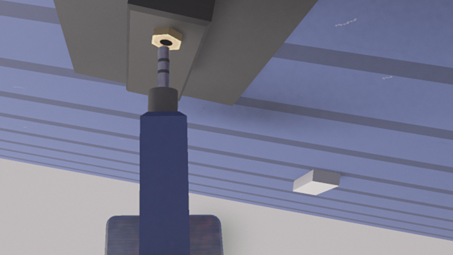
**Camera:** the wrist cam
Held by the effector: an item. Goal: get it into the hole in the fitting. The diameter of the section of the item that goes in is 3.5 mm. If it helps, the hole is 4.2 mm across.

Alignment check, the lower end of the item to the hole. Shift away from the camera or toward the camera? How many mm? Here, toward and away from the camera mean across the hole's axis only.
away, 5 mm
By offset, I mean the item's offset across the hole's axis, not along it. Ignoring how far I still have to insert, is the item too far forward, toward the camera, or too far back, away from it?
It's too far forward.
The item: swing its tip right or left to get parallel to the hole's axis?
right
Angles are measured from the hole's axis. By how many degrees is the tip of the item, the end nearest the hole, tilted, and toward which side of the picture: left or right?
10° to the left
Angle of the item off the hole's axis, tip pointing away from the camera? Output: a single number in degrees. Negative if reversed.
-3
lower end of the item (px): [164, 47]
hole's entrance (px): [166, 42]
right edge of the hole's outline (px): [172, 43]
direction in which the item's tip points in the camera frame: [0.02, -0.99, 0.16]
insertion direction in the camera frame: [0.19, -0.96, 0.22]
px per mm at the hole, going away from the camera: 1.5
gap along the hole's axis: 4 mm
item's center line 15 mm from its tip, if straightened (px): [154, 92]
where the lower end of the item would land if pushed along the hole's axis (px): [166, 34]
